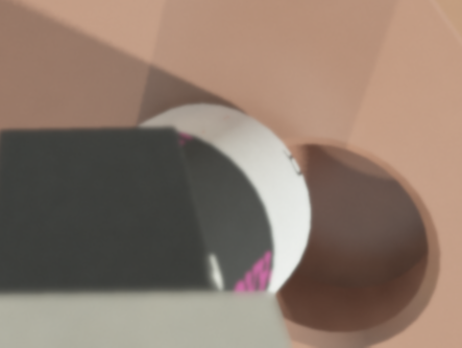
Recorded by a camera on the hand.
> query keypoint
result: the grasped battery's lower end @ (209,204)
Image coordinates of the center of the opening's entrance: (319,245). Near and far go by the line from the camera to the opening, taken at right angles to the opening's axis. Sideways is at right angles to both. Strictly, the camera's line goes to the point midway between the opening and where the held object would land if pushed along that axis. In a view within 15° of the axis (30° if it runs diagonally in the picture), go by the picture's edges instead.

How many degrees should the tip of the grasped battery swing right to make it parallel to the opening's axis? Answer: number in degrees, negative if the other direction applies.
-6
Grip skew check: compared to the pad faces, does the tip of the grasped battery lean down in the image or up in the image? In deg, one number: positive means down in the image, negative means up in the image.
9
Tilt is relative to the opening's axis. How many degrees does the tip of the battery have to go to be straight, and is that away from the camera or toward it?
8°, toward the camera
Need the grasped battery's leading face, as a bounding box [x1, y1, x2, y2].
[115, 104, 309, 304]
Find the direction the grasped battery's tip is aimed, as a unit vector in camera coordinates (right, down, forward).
[0.43, -0.07, 0.90]
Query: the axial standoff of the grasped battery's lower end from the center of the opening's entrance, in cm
0.51
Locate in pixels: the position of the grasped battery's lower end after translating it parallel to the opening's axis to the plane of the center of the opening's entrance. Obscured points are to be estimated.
(217,191)
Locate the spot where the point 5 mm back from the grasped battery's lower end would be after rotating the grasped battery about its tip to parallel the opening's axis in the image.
(200,217)
